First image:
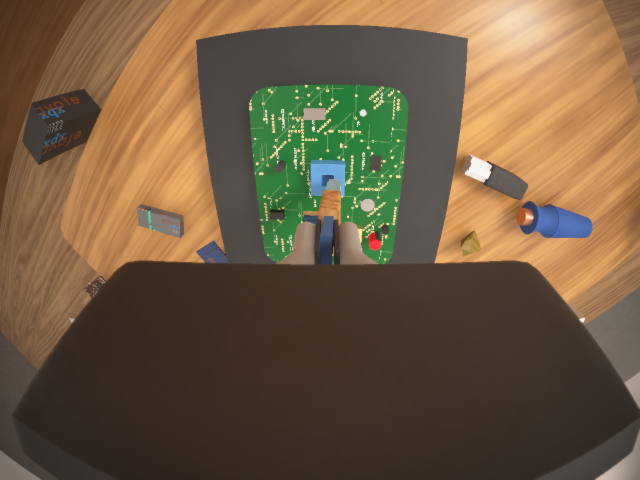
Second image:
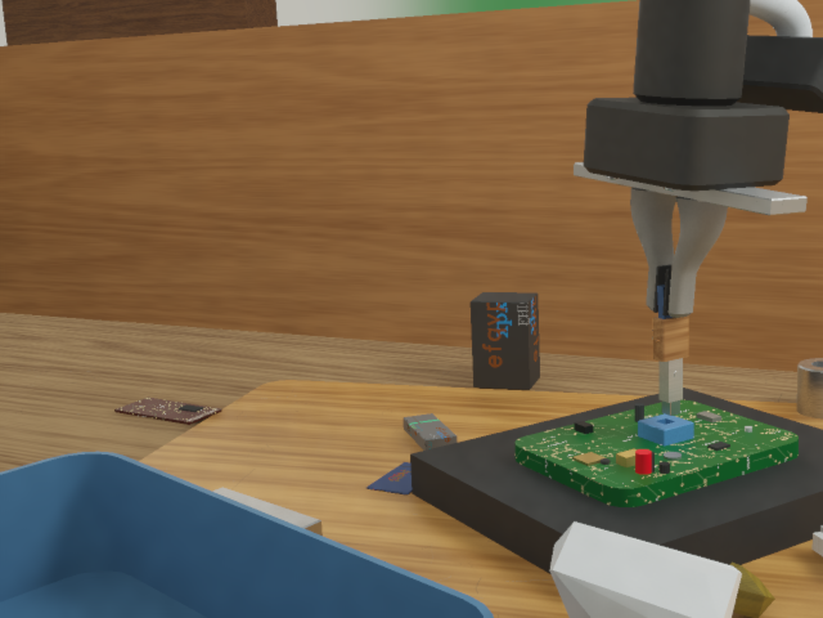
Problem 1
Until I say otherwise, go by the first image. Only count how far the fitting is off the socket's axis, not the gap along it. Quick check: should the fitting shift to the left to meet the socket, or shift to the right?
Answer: It should shift to the left.
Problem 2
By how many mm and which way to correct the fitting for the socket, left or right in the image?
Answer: 3.6 mm left
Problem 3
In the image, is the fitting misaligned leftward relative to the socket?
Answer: No
